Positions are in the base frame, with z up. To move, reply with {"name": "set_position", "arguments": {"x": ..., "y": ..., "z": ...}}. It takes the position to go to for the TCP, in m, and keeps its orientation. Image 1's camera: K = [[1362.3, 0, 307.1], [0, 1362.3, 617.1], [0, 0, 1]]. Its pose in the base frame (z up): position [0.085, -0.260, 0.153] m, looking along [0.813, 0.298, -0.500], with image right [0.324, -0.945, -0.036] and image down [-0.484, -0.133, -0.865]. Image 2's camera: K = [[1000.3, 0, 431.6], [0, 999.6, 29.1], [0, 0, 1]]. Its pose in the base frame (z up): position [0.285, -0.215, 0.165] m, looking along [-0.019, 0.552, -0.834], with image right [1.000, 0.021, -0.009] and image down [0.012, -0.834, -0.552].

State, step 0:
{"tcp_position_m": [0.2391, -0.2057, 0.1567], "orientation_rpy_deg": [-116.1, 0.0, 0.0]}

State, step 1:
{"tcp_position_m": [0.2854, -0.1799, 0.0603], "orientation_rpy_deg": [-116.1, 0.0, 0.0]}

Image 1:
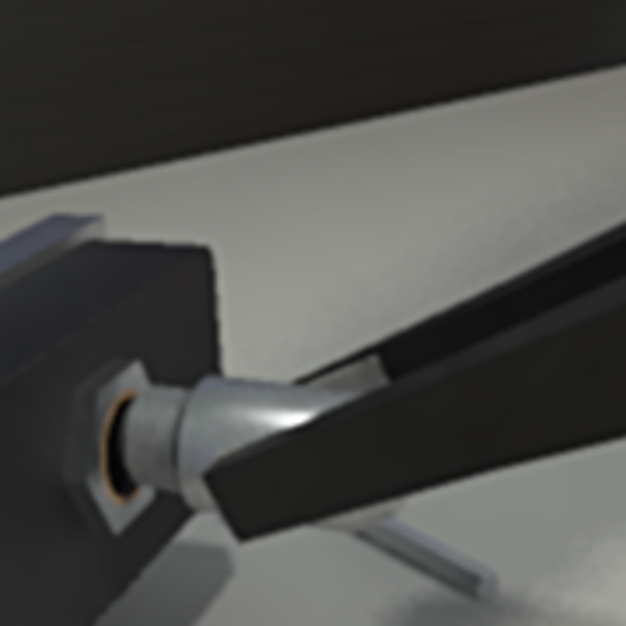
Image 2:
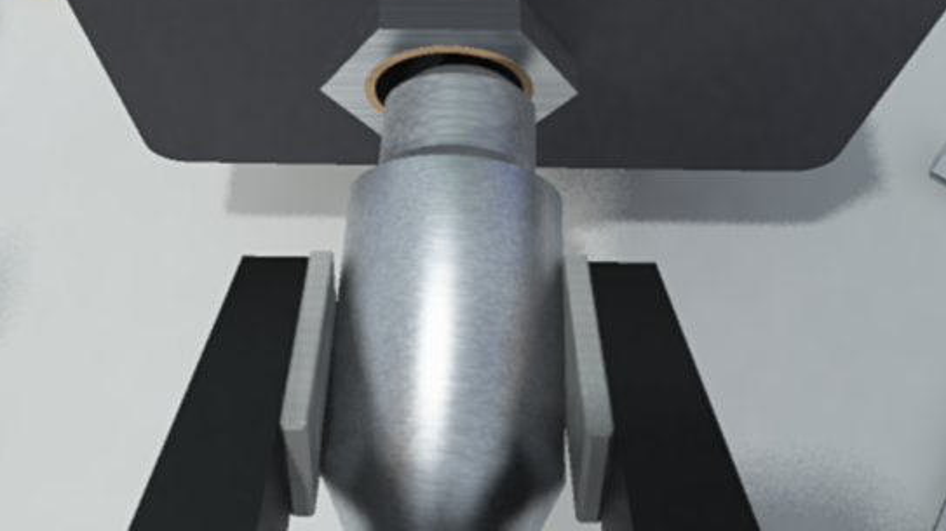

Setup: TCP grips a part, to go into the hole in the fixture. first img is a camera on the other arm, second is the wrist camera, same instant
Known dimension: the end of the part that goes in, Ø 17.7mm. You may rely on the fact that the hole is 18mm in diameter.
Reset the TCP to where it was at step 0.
{"name": "set_position", "arguments": {"x": 0.2391, "y": -0.2057, "z": 0.1567}}
